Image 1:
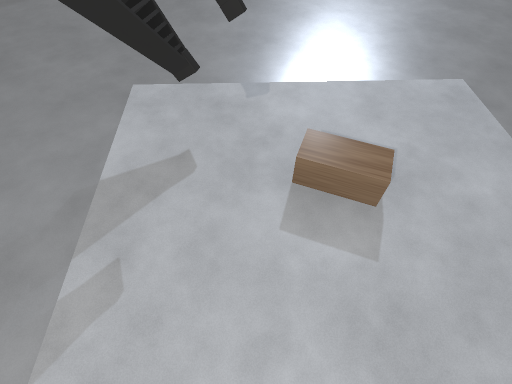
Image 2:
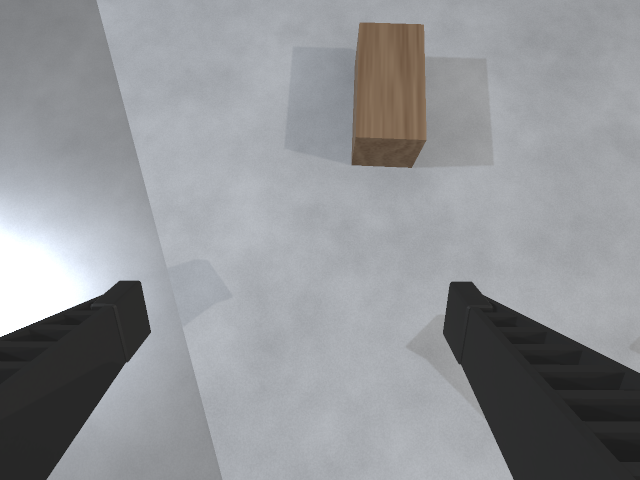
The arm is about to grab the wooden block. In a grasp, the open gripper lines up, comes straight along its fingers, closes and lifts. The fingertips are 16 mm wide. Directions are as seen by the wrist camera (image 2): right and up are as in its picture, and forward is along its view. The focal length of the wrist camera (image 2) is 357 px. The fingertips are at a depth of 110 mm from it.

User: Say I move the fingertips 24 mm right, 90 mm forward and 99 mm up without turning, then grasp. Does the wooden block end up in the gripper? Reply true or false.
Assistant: true
